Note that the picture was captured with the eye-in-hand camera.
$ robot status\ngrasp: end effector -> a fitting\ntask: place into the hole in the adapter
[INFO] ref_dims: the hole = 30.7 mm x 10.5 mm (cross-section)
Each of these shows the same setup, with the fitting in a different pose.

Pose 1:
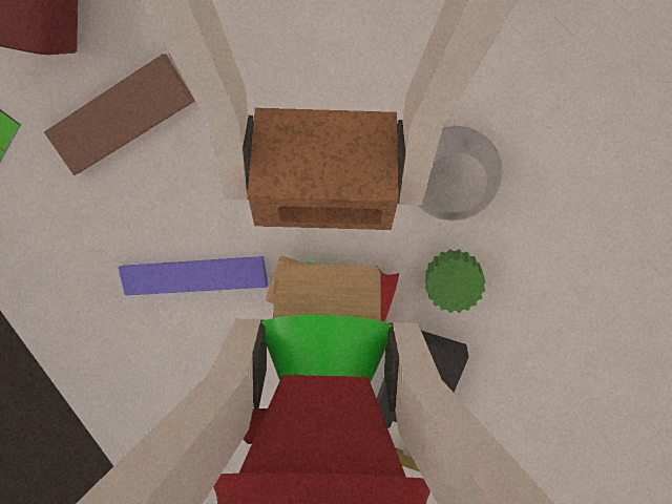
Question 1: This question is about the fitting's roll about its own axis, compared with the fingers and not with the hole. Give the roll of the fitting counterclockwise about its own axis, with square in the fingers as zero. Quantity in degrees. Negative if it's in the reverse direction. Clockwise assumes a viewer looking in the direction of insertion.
0
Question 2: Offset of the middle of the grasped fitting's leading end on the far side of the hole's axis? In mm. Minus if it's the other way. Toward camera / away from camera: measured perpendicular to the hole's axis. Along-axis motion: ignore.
0.0
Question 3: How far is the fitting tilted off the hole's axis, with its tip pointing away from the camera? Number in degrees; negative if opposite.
0
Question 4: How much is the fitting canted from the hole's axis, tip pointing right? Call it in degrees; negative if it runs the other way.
0
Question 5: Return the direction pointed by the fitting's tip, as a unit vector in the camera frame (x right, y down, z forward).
[0.02, -0.93, 0.37]
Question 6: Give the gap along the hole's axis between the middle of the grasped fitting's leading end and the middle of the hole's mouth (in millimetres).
17.5 mm

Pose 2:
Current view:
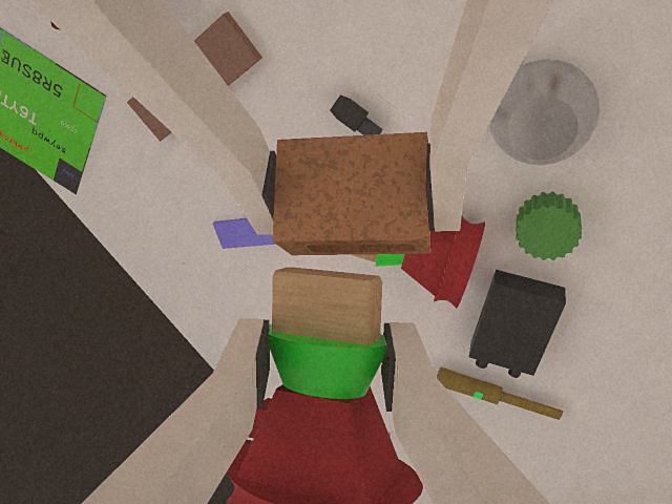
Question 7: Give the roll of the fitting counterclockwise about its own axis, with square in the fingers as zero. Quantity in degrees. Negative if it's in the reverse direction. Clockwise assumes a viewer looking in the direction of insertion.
24
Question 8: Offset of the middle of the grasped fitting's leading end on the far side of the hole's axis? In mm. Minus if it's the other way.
-9.7
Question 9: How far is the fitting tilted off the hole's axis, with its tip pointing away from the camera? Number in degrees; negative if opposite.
-19
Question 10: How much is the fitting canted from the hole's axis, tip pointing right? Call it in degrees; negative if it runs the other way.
1
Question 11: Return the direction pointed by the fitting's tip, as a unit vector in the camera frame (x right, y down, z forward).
[0.03, -0.99, -0.14]
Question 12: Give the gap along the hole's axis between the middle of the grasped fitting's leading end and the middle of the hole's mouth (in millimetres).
9.0 mm

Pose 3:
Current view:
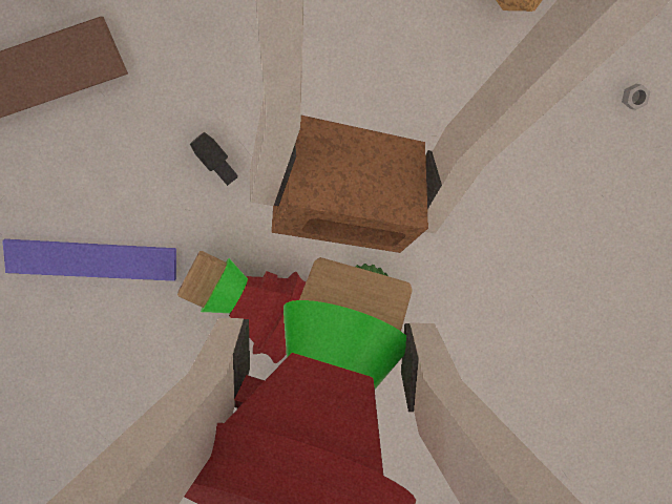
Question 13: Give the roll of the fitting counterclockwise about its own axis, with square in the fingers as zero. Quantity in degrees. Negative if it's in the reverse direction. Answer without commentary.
-1
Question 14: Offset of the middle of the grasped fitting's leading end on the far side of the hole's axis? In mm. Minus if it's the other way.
0.9
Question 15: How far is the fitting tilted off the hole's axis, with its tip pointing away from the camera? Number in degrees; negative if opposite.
11
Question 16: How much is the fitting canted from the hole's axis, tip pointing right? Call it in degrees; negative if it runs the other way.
15
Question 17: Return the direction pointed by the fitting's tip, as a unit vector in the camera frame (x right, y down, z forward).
[0.29, -0.81, 0.51]
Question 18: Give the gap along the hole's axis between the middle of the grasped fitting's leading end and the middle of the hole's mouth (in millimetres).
13.8 mm
